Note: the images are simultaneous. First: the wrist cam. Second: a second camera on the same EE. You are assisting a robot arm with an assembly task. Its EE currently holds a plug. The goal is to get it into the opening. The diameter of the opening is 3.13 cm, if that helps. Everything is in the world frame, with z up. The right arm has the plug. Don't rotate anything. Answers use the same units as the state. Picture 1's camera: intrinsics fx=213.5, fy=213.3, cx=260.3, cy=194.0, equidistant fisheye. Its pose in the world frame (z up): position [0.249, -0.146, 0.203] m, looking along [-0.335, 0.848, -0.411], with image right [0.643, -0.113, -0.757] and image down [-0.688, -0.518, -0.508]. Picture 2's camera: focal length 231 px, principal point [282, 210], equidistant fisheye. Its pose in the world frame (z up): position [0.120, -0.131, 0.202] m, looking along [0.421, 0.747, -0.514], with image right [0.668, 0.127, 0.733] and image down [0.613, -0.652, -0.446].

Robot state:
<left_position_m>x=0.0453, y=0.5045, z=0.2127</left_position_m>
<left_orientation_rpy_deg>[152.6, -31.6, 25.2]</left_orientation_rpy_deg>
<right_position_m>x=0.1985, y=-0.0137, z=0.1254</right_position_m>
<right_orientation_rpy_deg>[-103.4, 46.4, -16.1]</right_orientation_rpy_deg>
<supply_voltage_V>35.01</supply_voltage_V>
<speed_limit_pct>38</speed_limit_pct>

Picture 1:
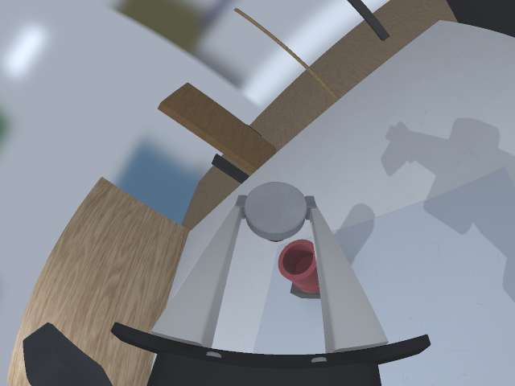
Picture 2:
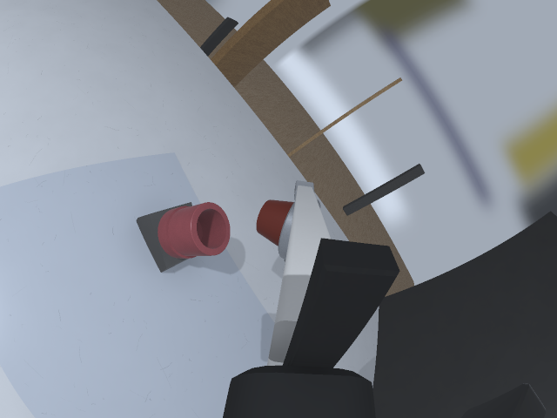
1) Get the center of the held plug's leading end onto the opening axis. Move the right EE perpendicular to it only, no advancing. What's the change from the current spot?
x=-0.0038, y=-0.0083, z=-0.0004

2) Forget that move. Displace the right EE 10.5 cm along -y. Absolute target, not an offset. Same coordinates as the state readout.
x=0.1985, y=-0.1187, z=0.1254
